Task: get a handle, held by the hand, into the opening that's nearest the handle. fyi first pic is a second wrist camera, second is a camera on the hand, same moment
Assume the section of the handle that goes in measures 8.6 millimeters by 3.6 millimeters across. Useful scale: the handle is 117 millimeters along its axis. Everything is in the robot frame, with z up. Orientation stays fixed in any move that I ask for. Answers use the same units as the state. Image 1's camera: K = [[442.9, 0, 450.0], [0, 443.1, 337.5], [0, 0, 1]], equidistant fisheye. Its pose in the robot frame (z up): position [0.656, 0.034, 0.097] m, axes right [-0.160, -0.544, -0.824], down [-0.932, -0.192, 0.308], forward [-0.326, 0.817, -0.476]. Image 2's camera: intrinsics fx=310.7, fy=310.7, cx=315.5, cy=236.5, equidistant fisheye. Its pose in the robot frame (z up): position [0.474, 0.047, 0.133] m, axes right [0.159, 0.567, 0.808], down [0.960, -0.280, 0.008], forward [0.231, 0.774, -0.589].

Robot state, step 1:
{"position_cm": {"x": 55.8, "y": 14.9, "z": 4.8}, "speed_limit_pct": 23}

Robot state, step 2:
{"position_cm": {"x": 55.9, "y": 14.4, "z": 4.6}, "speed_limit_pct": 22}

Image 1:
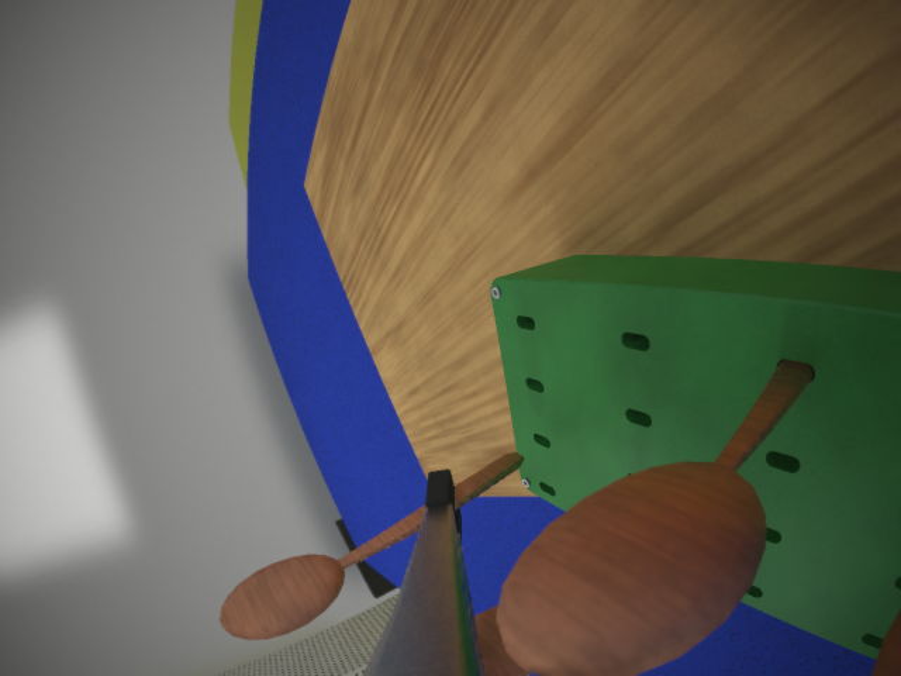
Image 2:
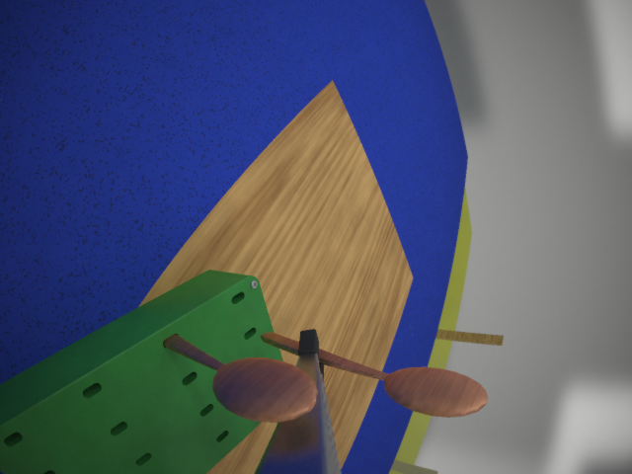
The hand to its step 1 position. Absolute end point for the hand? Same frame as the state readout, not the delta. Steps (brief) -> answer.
Now at {"x": 55.9, "y": 14.4, "z": 4.6}
Move by {"x": -0.1, "y": 0.5, "z": 0.2}
x: 55.9 - 0.1 = 55.8
y: 14.4 + 0.5 = 14.9
z: 4.6 + 0.2 = 4.8
Answer: {"x": 55.8, "y": 14.9, "z": 4.8}
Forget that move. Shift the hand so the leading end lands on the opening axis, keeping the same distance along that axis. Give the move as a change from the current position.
{"x": 0.1, "y": -0.1, "z": 0.0}
